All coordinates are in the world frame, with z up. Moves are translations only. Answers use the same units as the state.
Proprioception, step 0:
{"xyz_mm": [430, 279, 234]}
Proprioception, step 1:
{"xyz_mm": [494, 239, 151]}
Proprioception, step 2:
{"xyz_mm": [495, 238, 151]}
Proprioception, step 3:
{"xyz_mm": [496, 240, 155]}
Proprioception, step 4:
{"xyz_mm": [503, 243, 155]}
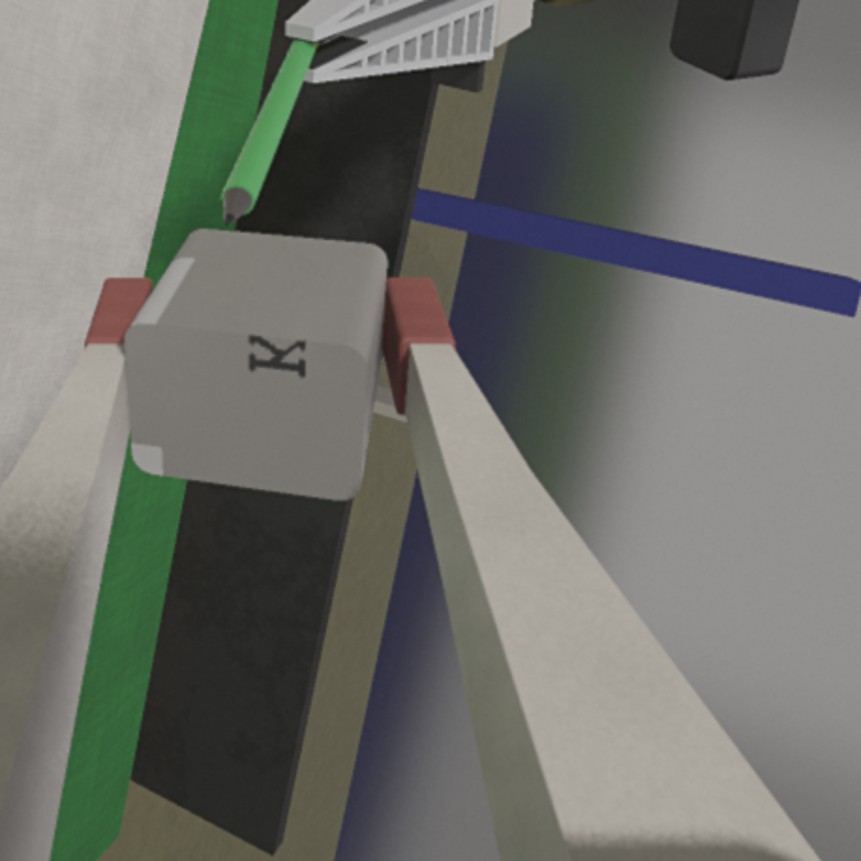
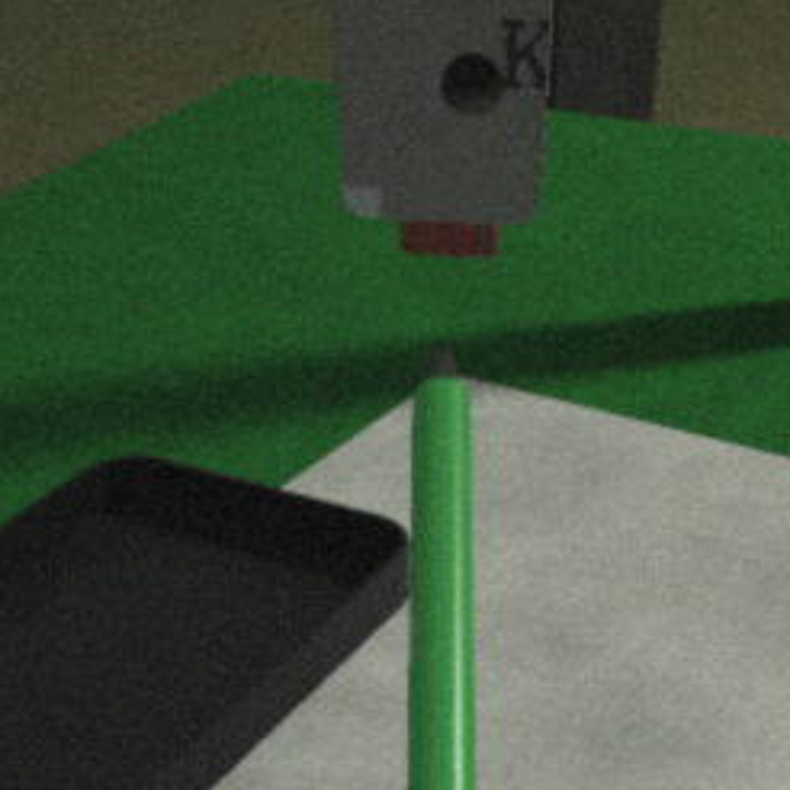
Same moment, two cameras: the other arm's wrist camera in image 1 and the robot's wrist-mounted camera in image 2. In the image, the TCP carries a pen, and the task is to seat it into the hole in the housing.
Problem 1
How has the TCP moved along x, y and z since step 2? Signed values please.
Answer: [8, 5, 4]
